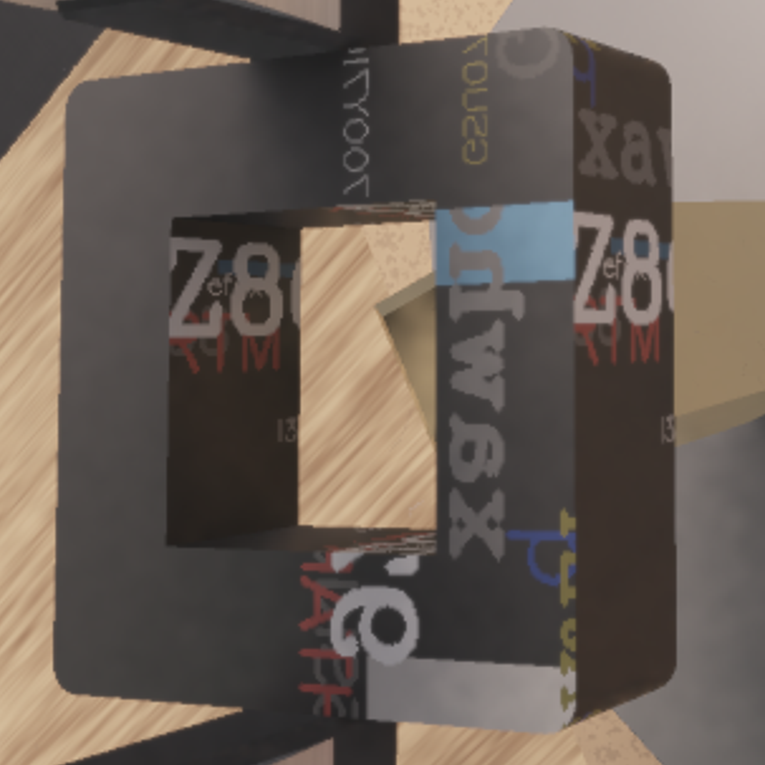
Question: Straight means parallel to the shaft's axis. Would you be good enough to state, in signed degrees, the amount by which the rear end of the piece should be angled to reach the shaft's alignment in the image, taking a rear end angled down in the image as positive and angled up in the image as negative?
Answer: +5.4°
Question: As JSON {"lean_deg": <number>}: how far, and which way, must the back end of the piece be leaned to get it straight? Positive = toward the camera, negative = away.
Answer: {"lean_deg": 1.6}
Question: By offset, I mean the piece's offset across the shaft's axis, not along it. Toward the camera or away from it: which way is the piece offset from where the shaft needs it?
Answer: Away
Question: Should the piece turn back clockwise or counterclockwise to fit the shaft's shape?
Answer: counterclockwise
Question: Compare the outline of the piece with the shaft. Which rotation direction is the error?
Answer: Clockwise
